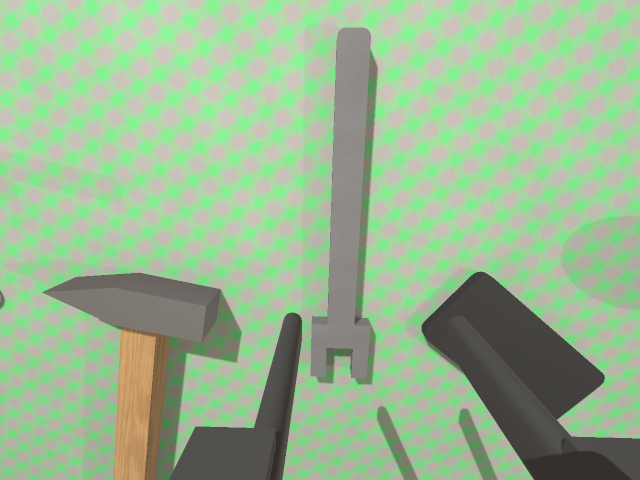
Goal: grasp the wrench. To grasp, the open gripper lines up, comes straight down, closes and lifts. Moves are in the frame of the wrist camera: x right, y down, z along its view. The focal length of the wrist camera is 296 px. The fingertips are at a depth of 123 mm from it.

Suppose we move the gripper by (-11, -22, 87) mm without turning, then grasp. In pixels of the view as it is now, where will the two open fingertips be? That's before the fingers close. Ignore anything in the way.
(293, 262) and (378, 263)

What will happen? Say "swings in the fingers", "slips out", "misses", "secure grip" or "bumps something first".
misses

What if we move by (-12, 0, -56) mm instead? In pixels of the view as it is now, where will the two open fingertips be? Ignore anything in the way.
(235, 405) and (502, 412)

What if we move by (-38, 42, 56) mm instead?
(244, 371) and (343, 373)

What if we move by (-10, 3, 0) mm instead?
(278, 335) and (423, 339)

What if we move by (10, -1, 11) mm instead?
(325, 320) and (458, 323)

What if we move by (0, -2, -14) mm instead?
(299, 335) and (463, 339)

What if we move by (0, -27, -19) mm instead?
(298, 268) and (469, 271)

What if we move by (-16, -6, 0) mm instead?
(262, 316) and (406, 319)

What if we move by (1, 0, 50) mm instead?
(309, 304) and (412, 306)
